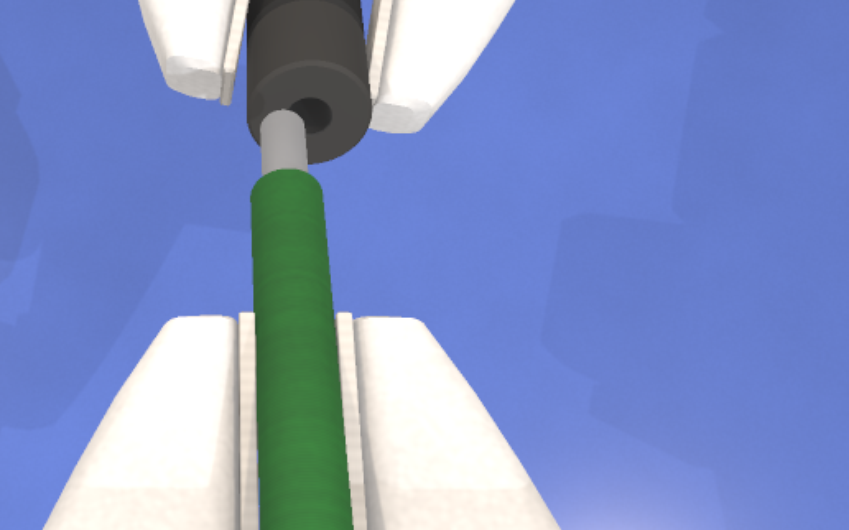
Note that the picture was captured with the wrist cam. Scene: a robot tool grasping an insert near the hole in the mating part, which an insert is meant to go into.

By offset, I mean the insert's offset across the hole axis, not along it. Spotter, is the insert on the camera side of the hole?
Yes

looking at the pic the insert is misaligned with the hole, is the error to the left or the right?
to the left

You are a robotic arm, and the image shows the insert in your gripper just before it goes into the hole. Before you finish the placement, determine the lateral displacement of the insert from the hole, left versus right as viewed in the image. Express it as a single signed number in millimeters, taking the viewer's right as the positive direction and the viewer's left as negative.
-3 mm

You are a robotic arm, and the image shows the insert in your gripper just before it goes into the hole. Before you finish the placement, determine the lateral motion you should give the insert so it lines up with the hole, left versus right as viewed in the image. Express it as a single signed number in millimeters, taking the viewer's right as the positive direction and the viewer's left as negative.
+3 mm
